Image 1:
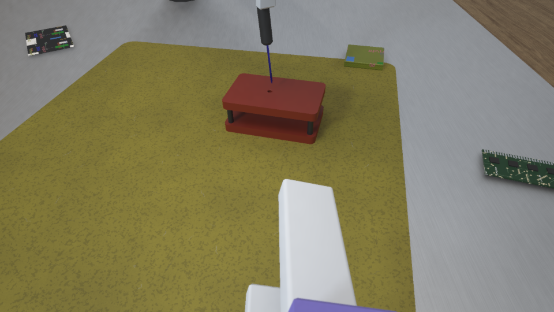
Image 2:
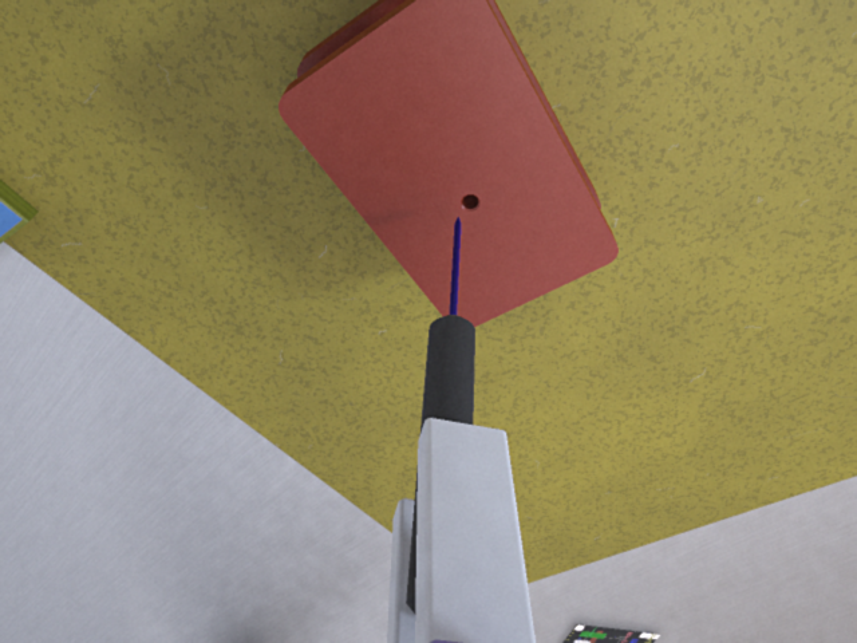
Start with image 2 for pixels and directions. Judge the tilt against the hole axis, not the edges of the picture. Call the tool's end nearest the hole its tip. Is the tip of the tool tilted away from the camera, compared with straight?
No
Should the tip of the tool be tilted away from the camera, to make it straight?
Yes
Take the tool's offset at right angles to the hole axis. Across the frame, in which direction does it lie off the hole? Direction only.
left
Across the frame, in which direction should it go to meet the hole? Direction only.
right
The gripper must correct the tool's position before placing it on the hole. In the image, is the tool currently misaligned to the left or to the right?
To the left
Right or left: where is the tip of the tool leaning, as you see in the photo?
right
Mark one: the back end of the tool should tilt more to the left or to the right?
right
